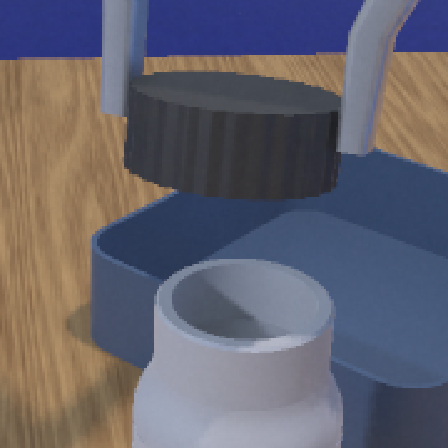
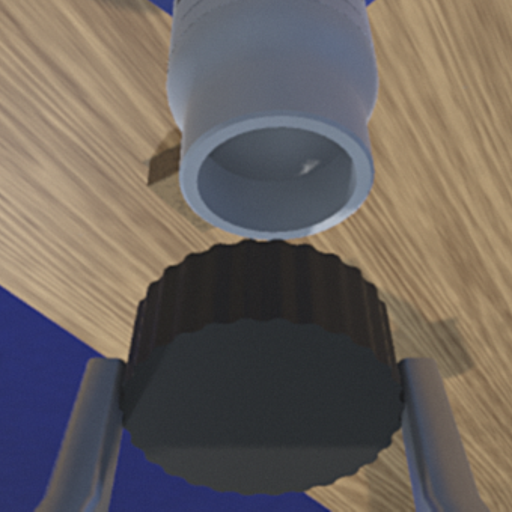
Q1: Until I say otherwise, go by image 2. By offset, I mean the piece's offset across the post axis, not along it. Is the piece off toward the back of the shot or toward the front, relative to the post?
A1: Toward the back
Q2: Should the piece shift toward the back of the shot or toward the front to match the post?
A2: Toward the front
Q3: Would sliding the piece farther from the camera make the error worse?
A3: Yes
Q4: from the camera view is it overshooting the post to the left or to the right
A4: to the left
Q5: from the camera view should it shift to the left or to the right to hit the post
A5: to the right
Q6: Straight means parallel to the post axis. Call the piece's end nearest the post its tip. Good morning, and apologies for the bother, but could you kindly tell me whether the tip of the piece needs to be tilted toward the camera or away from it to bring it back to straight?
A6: Toward
